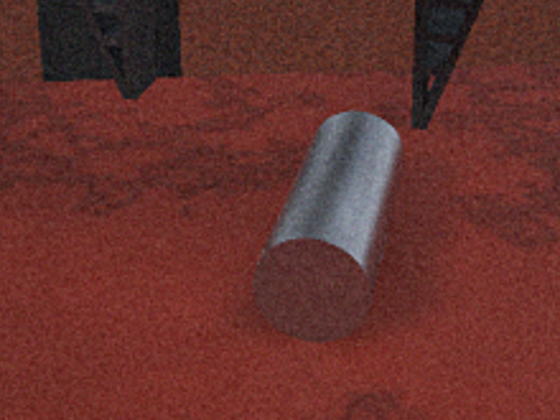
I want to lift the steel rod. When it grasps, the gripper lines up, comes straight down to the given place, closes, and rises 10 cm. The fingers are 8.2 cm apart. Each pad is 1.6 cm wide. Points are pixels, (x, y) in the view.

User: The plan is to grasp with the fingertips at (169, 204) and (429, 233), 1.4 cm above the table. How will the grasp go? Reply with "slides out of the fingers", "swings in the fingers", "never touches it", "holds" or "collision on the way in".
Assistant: holds
